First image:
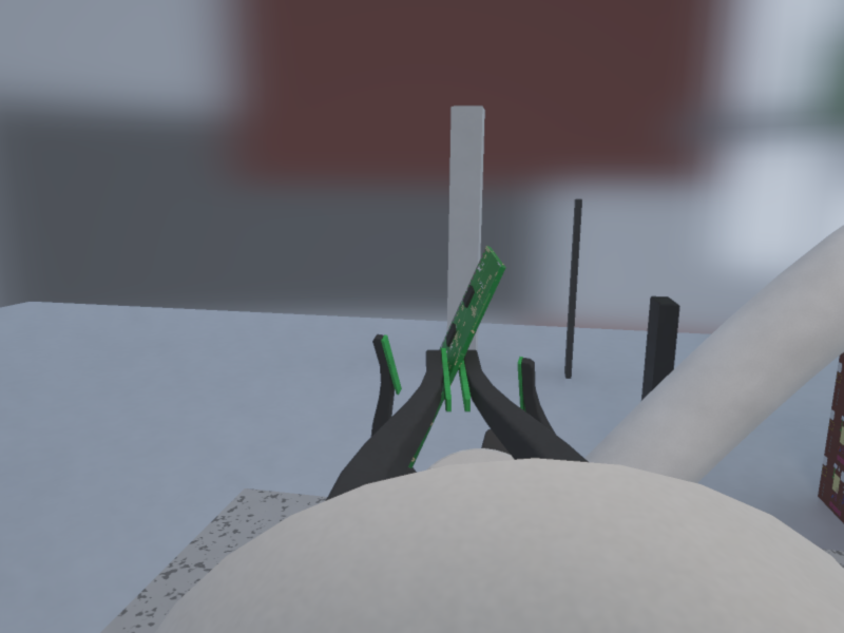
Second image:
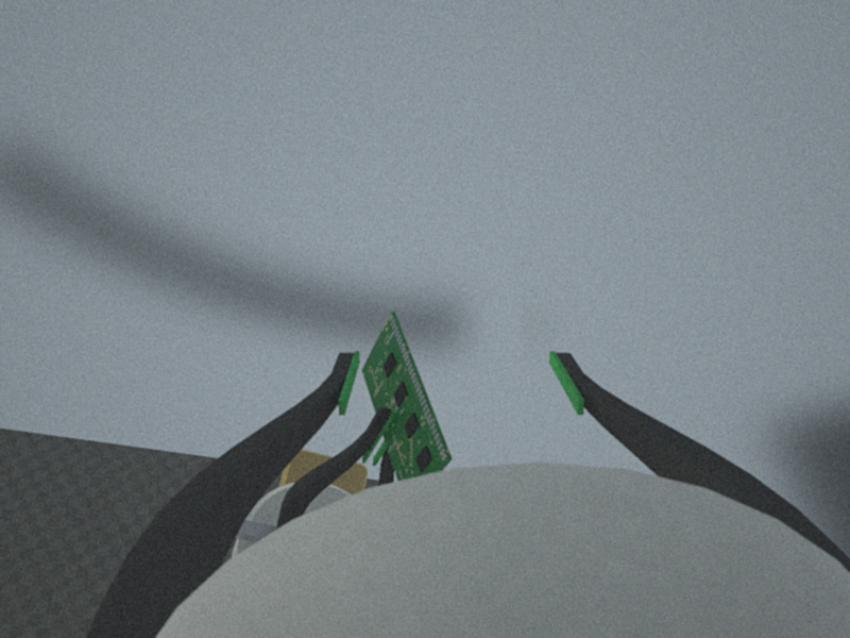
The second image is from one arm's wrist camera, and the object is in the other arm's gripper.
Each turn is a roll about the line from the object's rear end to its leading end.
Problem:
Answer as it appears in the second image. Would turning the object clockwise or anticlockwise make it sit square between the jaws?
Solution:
Clockwise

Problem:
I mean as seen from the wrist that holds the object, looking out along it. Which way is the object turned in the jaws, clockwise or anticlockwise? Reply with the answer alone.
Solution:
Clockwise

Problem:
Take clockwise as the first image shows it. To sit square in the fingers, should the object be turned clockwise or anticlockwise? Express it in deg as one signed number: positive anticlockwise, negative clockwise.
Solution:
23
